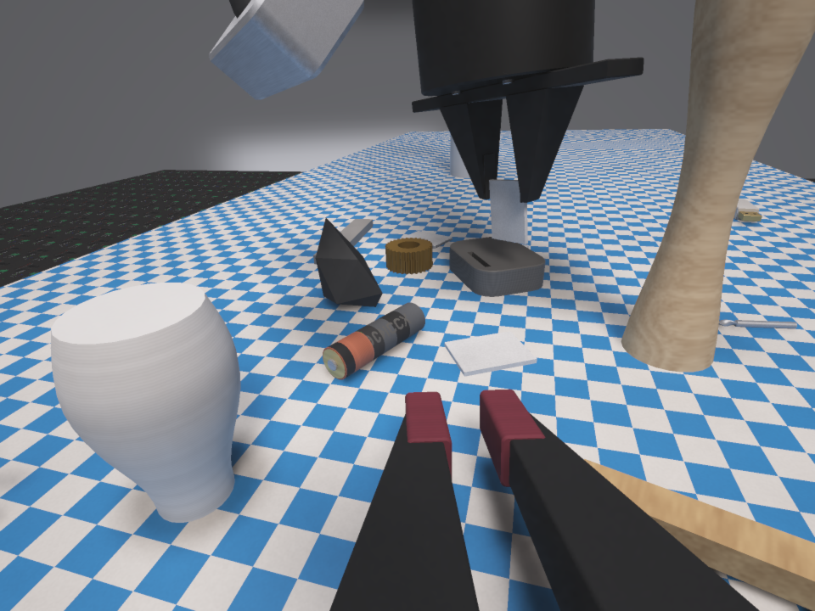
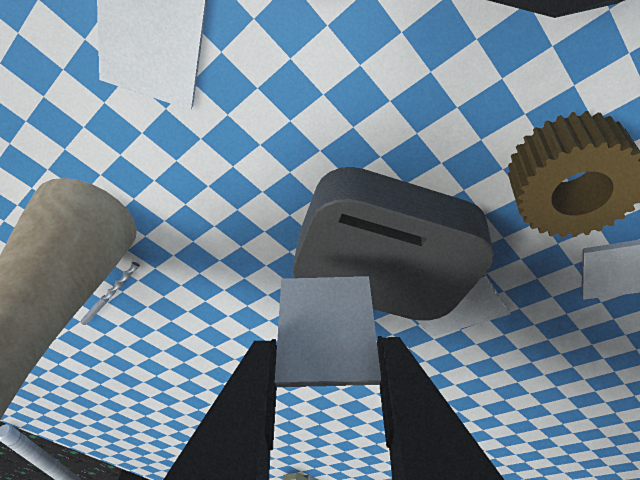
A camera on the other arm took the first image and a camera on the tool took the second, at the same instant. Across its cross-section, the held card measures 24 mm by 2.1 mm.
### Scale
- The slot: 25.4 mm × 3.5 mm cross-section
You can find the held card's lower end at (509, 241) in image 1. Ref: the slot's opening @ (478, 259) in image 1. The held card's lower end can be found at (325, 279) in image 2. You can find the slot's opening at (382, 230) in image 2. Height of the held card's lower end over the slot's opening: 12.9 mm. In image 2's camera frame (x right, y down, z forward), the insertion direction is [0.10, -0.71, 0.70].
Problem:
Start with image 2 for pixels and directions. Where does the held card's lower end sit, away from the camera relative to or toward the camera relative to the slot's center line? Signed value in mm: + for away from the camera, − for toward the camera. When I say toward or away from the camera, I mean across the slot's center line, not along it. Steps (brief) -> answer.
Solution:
Image 2: leading end at (325, 279), slot at (382, 230)
Image 1: leading end at (509, 241), slot at (478, 259)
Let g be the gap along the axis, d the offset away from image 2's camera, and s the offset to the right in image 2
s ≈ -15.0 mm
In image 2 it looks 13.7 mm out along the axis: 0.68 g + 0.73 d + 0.06 s = 13.7
In image 1 it looks 10.0 mm out along the axis: 0.94 g + 0.23 d + 0.26 s = 10.0
Solving: g = 12.8 mm, d = 8.1 mm
Answer: 8.1

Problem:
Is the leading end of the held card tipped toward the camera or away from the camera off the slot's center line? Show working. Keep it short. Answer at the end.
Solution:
Leading end at (325, 279)
30 mm back along its center line: (327, 376)
If it were straight, that would be at (312, 378)
The difference has a component of 2.2 px toward the camera
At about 2.18 px/mm, that's 2.2 / 2.18 = 1.0 mm
Its rear end leans asin(1.0 / 30) = 2° that way, so its leading end points away from the camera
Answer: Away

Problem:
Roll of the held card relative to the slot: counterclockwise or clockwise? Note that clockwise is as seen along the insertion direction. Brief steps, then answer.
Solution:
Across its leading end, its midline runs from (281, 280) to (368, 278)
Matched to the slot, that would run from (282, 271) to (365, 287)
So it's rolled about 18° counterclockwise
Answer: Counterclockwise

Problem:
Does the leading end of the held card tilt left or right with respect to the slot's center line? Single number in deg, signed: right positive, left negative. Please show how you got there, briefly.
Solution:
Leading end at (325, 279)
30 mm back along its center line: (327, 376)
If it were straight, that would be at (312, 378)
The difference has a component of 14.8 px right
At about 4.34 px/mm, that's 14.8 / 4.34 = 3.4 mm
Its rear end leans asin(3.4 / 30) = 7° that way, so its leading end points left
Answer: -7

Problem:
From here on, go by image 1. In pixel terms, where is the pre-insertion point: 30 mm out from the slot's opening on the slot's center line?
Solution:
(480, 206)

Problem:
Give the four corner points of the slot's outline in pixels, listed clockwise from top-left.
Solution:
(466, 252), (472, 251), (491, 266), (485, 267)

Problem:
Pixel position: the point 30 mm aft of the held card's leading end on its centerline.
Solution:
(507, 183)

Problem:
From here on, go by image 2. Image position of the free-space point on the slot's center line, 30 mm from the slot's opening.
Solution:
(381, 317)

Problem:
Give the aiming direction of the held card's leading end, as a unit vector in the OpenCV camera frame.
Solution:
[-0.01, -0.69, 0.73]

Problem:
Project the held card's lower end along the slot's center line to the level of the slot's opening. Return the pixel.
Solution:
(329, 246)

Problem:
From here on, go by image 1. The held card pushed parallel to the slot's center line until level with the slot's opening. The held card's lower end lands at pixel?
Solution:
(507, 263)
